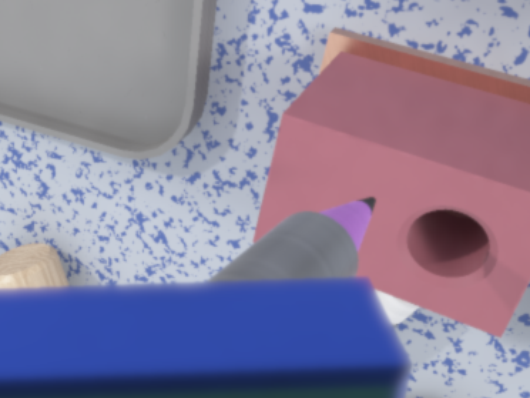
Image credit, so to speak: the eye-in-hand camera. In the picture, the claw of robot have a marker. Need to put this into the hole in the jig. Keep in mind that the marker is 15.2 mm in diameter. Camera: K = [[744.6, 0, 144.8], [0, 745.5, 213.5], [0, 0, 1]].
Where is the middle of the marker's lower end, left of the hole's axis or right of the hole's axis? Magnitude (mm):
Left, 16.3 mm

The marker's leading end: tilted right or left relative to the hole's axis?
Right

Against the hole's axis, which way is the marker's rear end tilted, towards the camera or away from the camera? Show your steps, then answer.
Leading end at (372, 200)
30 mm back along its center line: (304, 263)
If it were straight, that would be at (327, 282)
The difference has a component of 6.7 px towards the camera
At about 5.0 px/mm, that's 6.7 / 5.0 = 1.3 mm
Its rear end leans asin(1.3 / 30) = 2° that way, so its leading end points away from the camera
So: Towards

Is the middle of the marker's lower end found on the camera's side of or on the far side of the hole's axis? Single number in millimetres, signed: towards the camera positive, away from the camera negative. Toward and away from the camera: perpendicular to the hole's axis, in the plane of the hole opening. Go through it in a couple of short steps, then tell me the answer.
Leading end at (372, 200), hole at (445, 248)
Gap along the axis ≈ 12.3 mm
Pushed straight in, it lands at (386, 173)
Its miss has a component of 48.7 px towards the camera
Scale that way ≈ 4.3 px/mm
Offset = 48.7 / 4.3 = 11.3 mm
So: 11.3
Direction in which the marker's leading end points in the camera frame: [0.59, -0.36, 0.72]
